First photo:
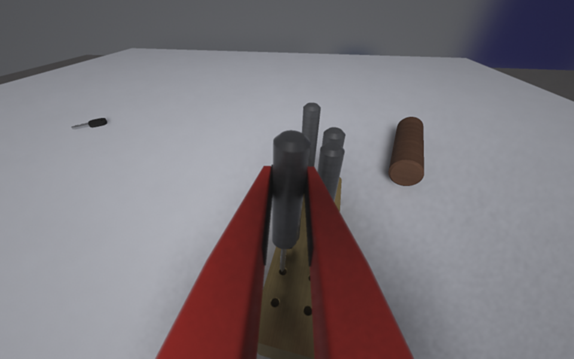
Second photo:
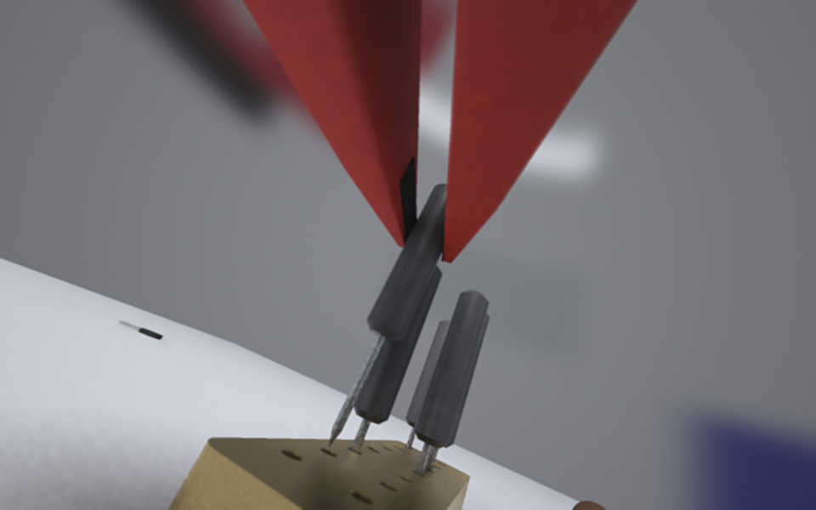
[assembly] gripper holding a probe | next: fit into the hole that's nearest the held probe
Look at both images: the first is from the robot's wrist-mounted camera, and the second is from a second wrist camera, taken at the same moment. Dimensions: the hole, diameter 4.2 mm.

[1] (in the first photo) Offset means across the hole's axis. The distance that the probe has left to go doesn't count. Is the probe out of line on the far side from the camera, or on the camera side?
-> On the camera side, 0.9 mm.
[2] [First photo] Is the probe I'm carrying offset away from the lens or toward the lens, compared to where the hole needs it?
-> It's offset toward the lens.
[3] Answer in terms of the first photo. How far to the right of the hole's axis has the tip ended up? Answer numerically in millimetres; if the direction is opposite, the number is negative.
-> -0.5
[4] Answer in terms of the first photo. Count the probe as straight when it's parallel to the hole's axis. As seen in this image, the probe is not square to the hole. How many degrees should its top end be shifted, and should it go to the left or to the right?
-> 3 degrees, to the left
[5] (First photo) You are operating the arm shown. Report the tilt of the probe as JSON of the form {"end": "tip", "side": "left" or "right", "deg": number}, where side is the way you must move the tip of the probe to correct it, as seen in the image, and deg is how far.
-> {"end": "tip", "side": "right", "deg": 3}
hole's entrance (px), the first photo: (282, 271)
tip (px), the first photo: (282, 271)
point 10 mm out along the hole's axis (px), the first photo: (282, 261)
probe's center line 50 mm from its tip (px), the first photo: (286, 208)
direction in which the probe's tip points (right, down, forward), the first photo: [-0.05, 0.77, 0.64]
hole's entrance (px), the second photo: (329, 452)
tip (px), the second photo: (329, 446)
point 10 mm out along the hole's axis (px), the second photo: (347, 409)
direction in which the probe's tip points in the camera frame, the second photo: [-0.41, 0.83, -0.39]
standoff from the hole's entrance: 1.4 mm
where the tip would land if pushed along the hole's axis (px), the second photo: (326, 452)
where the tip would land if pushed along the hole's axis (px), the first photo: (282, 272)
